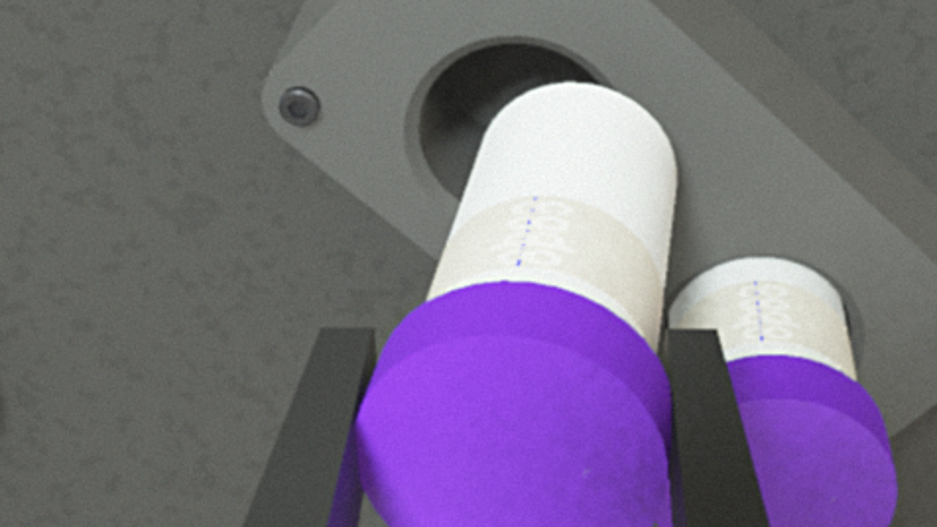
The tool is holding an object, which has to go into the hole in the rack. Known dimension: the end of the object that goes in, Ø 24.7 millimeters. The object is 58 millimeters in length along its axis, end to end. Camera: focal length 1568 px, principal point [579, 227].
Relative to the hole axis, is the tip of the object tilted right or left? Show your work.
Tip at [578, 169]
50 mm back along its center line: [521, 414]
If it were straight, that would be at [557, 414]
The difference has a component of 36.1 px left
At about 10.26 px/mm, that's 36.1 / 10.26 = 3.5 mm
Its back end leans asin(3.5 / 50) = 4° that way, so its tip points right
=> right

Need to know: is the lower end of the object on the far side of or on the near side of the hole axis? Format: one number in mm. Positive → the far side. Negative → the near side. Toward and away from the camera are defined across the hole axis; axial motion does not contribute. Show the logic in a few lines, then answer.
Tip at [578, 169], hole at [516, 140]
Gap along the axis ≈ 8.0 mm
Pushed straight in, it lands at [580, 140]
Its miss has a component of 8.3 px to the near side
Scale that way ≈ 6.85 px/mm
Offset = 8.3 / 6.85 = 1.2 mm
=> -1.2

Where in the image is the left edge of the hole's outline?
[417, 128]

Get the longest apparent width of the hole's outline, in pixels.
201 px

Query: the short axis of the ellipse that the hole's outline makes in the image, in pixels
176 px

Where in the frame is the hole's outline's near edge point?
[527, 49]

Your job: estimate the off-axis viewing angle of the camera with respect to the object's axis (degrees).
29°

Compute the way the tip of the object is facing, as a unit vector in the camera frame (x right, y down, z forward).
[0.11, -0.51, 0.85]
